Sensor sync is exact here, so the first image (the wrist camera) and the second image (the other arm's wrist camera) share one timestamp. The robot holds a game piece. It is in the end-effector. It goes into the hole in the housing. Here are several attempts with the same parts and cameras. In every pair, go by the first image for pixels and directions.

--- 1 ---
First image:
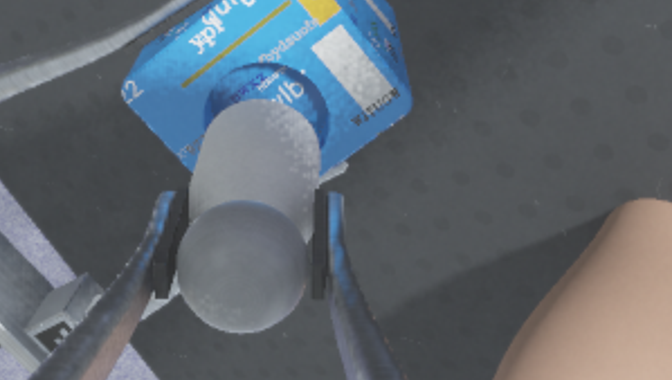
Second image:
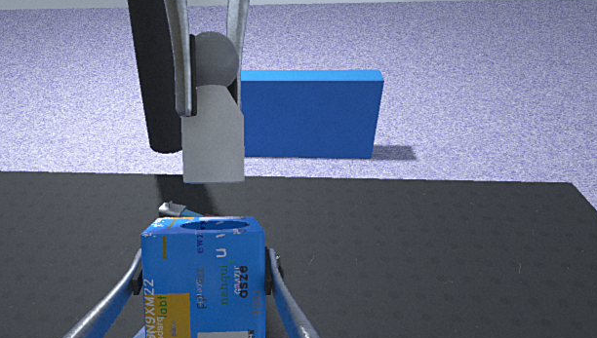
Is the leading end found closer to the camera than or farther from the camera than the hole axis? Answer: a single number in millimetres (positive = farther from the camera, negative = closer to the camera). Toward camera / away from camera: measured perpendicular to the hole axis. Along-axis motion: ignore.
0

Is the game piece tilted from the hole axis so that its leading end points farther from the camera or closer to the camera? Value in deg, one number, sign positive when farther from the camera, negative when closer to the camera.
0

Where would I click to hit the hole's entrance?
(266, 122)

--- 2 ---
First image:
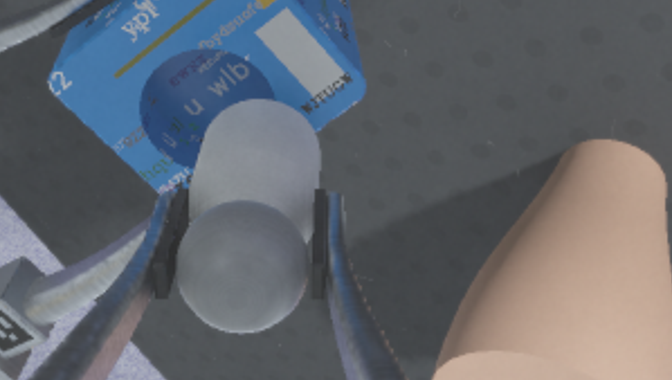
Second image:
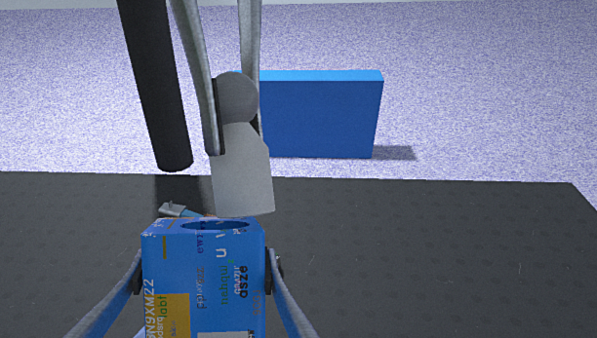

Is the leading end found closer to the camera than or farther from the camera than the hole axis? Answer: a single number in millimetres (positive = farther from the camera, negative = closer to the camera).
7

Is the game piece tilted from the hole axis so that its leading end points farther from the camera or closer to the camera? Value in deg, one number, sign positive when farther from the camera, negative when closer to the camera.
5

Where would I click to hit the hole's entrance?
(208, 111)

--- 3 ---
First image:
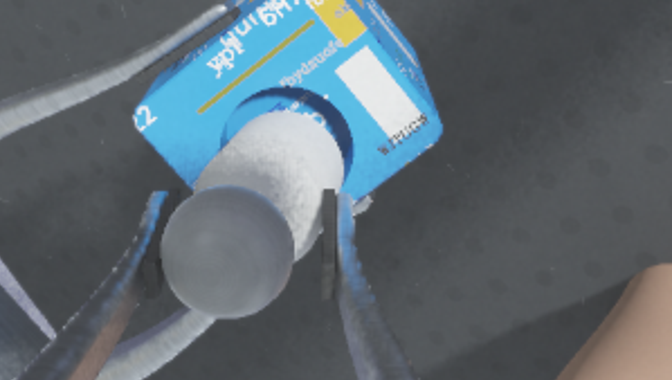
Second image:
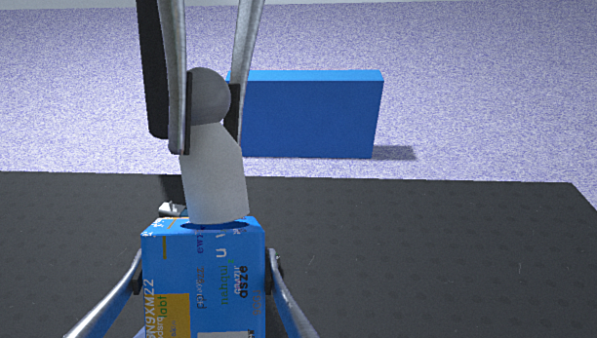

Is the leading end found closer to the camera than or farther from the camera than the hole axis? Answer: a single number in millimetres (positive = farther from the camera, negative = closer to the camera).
2

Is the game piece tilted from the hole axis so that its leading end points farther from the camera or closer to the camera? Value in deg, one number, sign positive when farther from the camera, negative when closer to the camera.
0

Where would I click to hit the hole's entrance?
(286, 150)

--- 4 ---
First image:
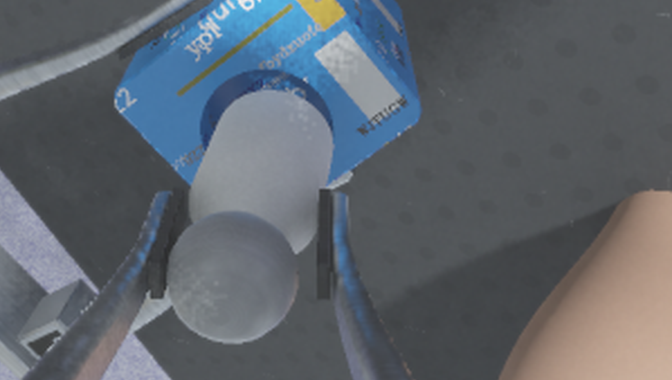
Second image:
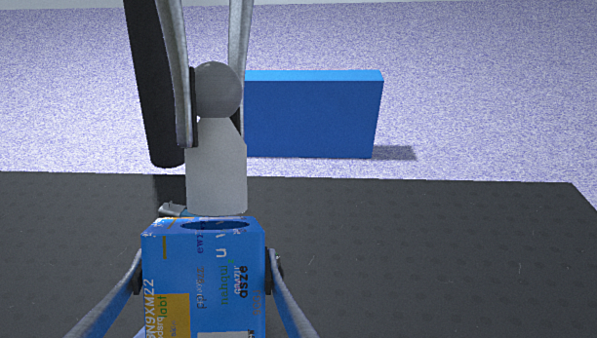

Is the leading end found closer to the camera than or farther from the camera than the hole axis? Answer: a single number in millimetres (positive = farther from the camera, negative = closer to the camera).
0

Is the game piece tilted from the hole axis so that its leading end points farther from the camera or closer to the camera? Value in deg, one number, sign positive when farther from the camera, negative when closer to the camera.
-5

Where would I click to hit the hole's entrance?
(266, 131)

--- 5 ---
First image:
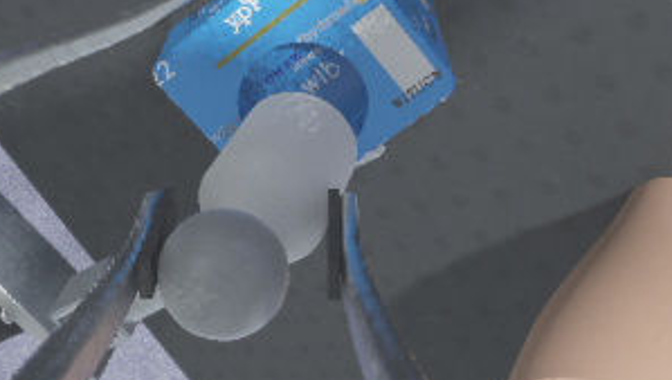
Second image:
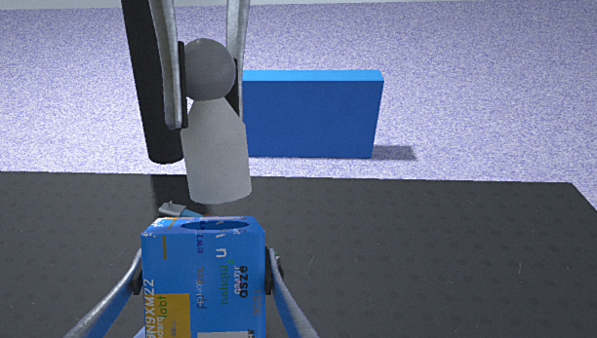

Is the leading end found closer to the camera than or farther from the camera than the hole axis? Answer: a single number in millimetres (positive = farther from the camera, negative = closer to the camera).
4

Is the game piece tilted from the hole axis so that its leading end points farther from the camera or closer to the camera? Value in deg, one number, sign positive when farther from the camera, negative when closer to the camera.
-5

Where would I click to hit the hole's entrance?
(303, 104)
